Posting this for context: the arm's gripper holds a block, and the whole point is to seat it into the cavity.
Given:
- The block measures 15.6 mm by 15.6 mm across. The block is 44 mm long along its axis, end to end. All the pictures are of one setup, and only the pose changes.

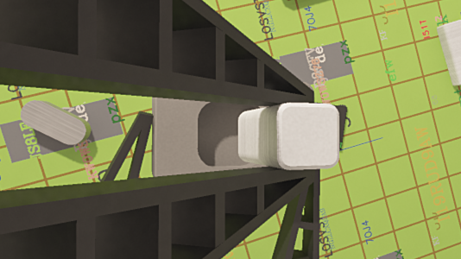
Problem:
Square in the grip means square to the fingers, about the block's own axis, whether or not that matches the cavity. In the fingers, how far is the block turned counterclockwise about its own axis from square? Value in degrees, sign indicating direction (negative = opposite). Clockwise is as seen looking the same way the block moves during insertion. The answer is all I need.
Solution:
0
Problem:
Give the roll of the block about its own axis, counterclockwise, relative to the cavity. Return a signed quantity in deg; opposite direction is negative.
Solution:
0
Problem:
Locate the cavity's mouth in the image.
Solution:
(232, 134)

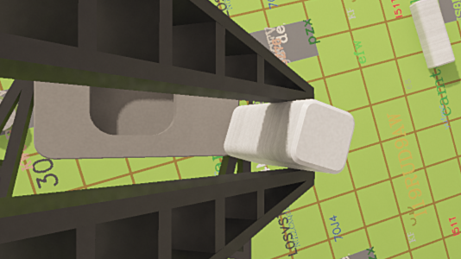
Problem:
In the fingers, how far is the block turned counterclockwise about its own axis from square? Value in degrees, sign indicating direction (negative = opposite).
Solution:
-16
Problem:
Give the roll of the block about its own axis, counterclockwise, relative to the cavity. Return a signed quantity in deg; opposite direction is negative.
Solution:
-16
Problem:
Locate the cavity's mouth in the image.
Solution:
(134, 95)

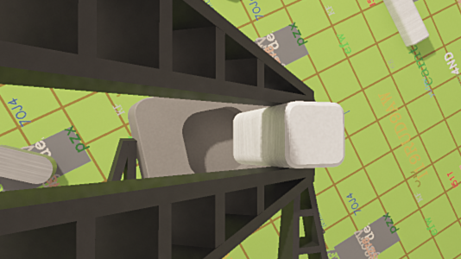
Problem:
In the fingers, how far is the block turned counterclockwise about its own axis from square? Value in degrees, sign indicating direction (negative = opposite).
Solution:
0
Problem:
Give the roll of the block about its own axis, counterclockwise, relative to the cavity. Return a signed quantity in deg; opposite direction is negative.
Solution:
-12
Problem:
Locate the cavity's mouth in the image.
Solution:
(219, 141)

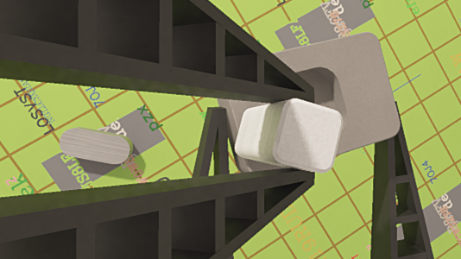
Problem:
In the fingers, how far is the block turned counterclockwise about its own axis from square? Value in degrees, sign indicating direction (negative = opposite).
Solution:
-15
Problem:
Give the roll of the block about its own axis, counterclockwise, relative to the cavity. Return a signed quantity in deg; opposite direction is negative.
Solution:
-31
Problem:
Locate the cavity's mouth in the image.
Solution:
(311, 105)

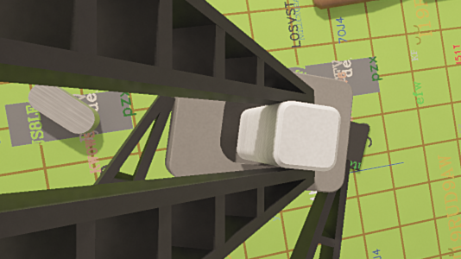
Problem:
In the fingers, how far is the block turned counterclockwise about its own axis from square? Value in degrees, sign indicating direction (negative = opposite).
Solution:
-7
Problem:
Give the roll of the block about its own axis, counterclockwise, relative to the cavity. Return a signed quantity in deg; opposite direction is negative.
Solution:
0
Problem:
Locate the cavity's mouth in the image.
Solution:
(259, 128)

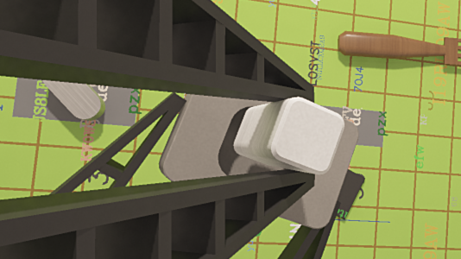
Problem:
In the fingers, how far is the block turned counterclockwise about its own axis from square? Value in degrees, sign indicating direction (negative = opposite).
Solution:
-21
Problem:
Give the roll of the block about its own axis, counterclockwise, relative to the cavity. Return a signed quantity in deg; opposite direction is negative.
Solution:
0
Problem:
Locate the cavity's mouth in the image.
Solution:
(260, 148)

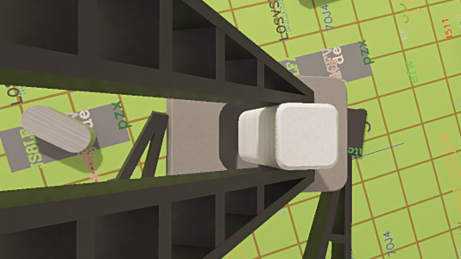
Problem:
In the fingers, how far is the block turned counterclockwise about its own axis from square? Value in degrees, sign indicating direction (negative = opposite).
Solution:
0
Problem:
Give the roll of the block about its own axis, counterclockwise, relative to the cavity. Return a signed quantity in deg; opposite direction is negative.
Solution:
0
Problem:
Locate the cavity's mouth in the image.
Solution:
(257, 135)
